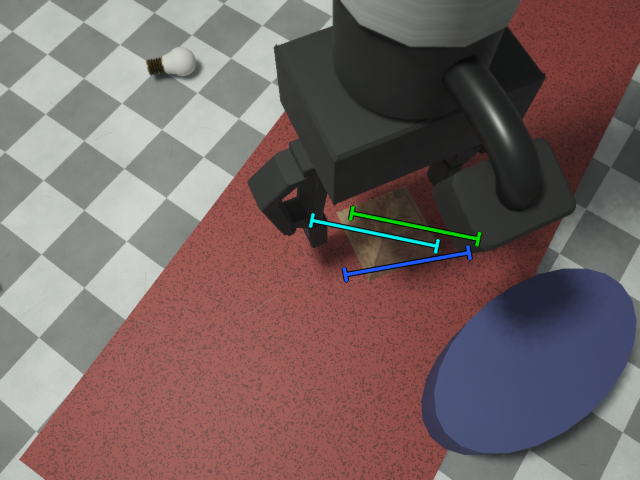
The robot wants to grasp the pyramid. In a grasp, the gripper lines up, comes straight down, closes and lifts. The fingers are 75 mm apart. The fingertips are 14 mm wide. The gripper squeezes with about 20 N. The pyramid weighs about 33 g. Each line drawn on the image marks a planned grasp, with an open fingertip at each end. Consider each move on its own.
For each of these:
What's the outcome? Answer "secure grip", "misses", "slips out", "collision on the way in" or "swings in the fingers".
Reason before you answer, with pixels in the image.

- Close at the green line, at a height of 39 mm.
Open fingertips: [351, 213] and [478, 239]
Way in: clear.
The fingers overlap it by 15 mm from their tips.
They meet a corner or a slope.
That's too steep for friction to hold.
Answer: slips out

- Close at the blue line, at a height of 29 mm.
Open fingertips: [345, 274] and [469, 252]
Way in: clear.
Between the pads: nothing. They close 10 mm to the side of it.
Answer: misses
